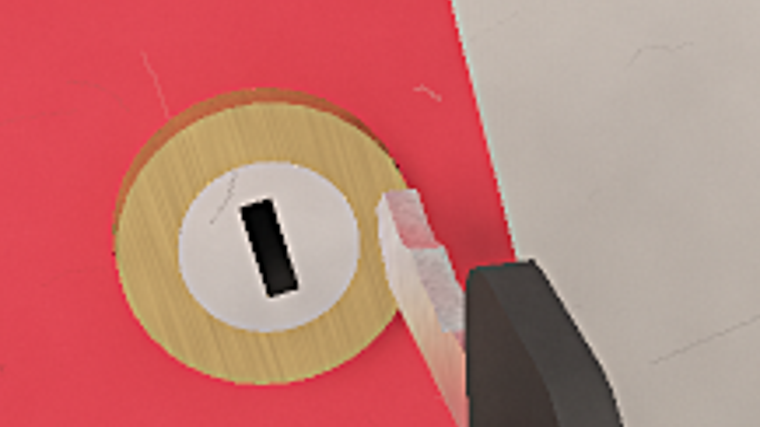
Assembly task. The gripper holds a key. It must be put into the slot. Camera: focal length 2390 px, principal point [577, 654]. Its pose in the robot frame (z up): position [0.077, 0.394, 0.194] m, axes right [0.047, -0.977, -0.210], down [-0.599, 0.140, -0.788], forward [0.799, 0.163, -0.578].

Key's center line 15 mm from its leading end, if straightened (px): [433, 308]
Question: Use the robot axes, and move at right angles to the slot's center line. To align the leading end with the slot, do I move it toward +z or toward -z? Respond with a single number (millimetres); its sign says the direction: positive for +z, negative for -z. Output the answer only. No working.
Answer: -2.6
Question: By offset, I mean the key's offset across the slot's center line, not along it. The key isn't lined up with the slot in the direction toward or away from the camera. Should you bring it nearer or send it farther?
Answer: Farther
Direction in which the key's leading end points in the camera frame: [-0.27, -0.55, 0.79]
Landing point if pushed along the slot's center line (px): [375, 180]
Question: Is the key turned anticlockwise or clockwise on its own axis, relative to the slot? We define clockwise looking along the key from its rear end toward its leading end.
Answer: Clockwise
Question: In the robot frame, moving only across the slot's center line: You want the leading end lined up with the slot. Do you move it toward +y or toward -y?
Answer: +y
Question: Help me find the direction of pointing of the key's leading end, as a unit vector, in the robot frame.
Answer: [0.95, 0.32, 0.03]
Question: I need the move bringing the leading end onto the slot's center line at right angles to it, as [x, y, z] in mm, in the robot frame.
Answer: [-2.5, 8.4, -2.6]
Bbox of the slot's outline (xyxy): [238, 197, 299, 298]
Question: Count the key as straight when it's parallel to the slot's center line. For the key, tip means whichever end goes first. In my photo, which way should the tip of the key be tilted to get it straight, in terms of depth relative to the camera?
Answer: Away from the camera
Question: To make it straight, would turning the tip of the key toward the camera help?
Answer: No
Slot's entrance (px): [269, 248]
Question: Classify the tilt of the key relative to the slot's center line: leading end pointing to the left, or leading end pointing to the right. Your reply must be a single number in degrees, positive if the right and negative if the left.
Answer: -1
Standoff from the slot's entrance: 7.4 mm
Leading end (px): [393, 219]
